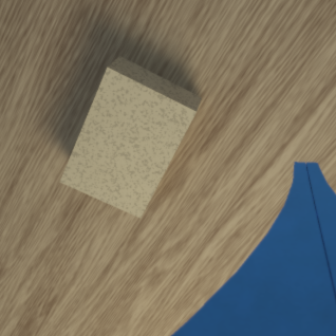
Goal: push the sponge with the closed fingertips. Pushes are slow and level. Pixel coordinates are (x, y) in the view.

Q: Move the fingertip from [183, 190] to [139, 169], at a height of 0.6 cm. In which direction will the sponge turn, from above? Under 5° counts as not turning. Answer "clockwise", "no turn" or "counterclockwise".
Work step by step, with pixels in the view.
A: In the view, it goes mostly left.
The center of mass is at [130, 140]. Projected to the push's height, it's at [133, 135].
The push's line passes below the center of mass.
Pushing left, below the center of mass, turns it clockwise.
Answer: clockwise
